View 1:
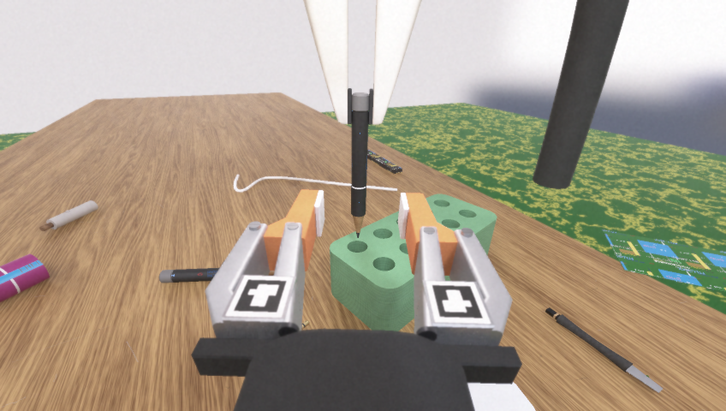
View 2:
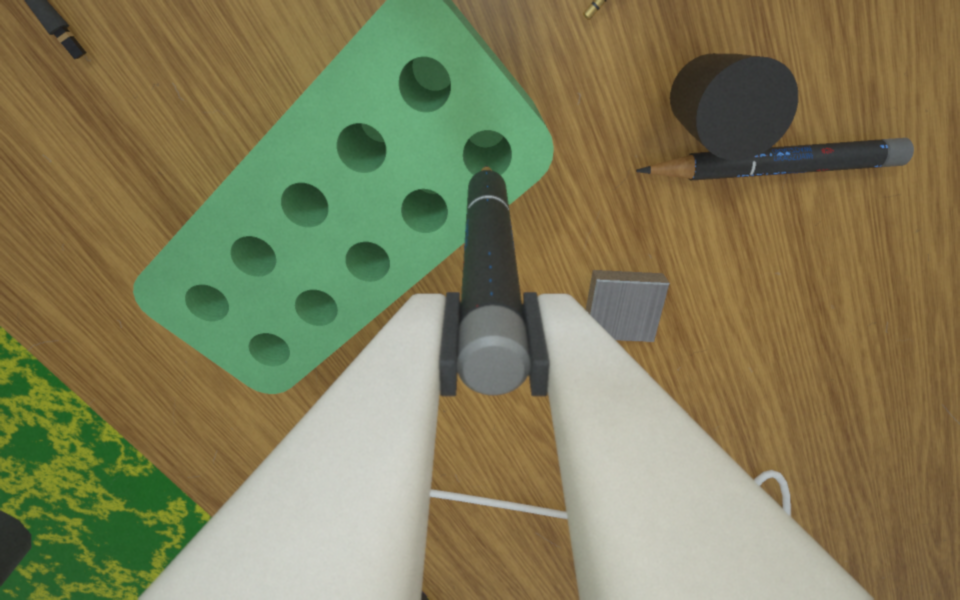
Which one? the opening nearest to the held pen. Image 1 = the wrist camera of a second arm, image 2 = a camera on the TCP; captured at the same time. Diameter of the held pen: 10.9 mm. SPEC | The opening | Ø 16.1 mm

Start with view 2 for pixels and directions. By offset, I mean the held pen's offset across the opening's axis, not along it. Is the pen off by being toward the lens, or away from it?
Away from the lens, 2 mm.
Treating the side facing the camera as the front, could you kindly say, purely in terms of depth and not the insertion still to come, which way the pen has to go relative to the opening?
Toward the front
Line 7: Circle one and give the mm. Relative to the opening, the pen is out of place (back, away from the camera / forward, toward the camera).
Back, away from the camera, 2 mm
